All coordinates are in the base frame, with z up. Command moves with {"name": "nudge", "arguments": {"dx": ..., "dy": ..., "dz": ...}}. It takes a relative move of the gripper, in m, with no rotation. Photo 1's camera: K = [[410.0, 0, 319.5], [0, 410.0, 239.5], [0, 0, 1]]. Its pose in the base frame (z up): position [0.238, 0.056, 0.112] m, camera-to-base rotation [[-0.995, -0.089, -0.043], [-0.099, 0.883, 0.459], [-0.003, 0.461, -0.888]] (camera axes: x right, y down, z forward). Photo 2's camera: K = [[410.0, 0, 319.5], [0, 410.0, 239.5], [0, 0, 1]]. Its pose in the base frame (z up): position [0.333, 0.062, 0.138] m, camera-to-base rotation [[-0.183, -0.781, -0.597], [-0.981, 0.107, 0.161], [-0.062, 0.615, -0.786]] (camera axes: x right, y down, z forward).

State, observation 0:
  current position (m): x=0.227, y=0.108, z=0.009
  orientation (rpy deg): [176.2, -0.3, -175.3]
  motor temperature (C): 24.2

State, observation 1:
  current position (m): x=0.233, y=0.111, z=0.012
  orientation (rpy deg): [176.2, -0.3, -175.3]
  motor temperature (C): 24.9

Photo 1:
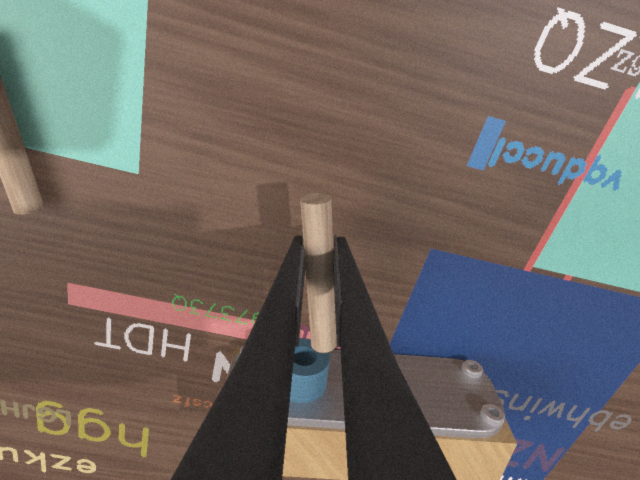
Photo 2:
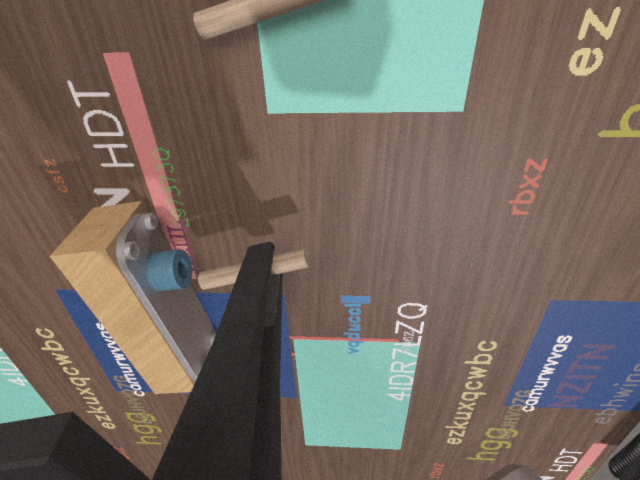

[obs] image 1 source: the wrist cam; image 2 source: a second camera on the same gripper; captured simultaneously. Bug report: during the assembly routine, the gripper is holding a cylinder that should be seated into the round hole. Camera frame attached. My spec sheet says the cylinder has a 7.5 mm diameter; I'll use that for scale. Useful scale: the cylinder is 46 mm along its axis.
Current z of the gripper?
0.012 m

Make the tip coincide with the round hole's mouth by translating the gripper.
{"name": "nudge", "arguments": {"dx": 0.005, "dy": 0.008, "dz": -0.002}}

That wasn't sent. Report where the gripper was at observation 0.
x=0.227, y=0.108, z=0.009

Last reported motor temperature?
24.9 C
